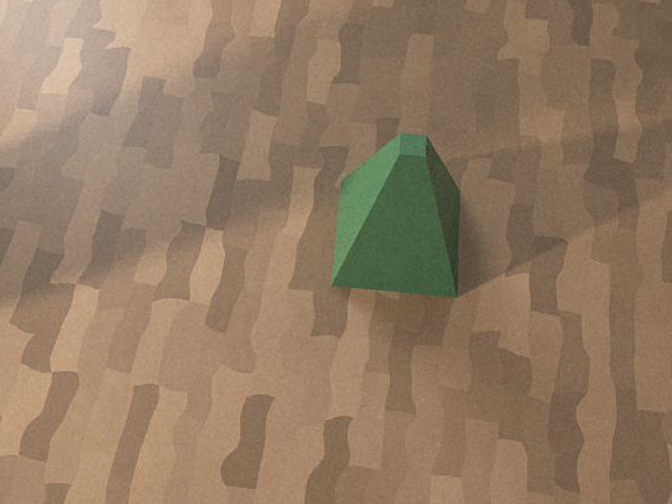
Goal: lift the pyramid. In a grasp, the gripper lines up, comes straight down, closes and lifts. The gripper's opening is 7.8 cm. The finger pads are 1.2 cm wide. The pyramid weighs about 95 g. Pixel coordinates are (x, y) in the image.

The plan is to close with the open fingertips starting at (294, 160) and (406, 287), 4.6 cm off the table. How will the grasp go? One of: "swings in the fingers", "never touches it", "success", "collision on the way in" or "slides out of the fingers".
never touches it
